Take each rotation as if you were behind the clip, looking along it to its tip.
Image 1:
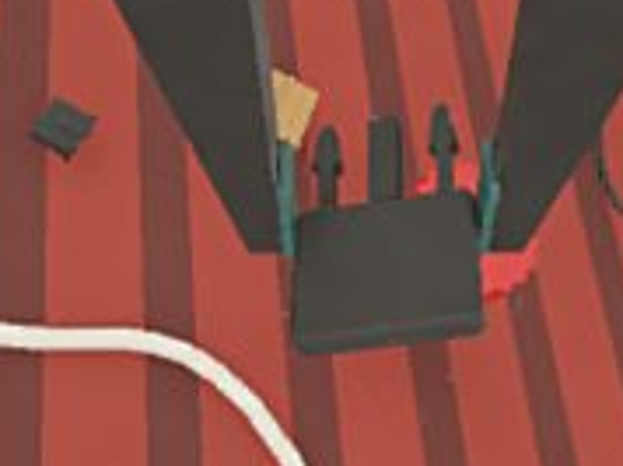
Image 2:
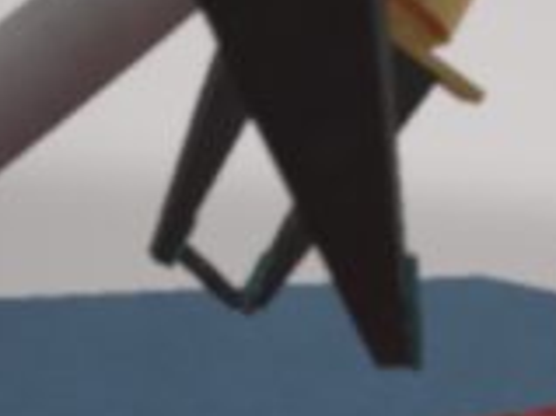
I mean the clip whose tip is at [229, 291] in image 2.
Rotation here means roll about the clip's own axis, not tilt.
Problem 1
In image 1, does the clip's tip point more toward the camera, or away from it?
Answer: Away

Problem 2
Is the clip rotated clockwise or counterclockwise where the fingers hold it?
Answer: Counterclockwise

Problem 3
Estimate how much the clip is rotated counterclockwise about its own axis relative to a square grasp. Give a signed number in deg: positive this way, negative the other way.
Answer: 17
